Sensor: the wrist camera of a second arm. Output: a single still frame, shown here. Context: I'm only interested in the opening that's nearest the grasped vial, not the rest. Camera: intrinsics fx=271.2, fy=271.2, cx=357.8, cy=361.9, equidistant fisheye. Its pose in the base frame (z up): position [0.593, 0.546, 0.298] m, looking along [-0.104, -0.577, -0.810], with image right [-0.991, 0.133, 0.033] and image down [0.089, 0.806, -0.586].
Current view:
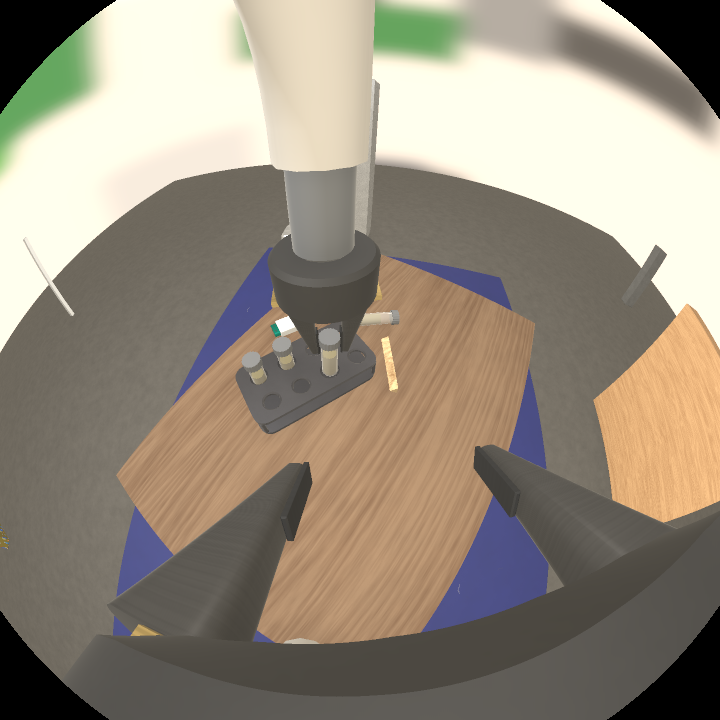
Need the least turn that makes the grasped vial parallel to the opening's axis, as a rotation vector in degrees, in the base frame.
[2, 2, 0]
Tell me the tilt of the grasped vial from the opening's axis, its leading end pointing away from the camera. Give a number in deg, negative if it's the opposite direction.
+1.6
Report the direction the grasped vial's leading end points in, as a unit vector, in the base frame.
[0.04, -0.03, -1.00]
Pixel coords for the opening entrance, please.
[329, 369]
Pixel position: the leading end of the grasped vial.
[329, 370]
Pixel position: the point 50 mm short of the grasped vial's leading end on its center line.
[329, 343]
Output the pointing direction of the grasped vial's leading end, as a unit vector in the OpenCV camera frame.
[-0.08, 0.57, 0.82]
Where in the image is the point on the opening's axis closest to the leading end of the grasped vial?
[329, 369]
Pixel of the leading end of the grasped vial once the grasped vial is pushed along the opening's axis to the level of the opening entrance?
[329, 370]
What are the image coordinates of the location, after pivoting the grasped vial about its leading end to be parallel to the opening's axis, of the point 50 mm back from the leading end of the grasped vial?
[327, 343]
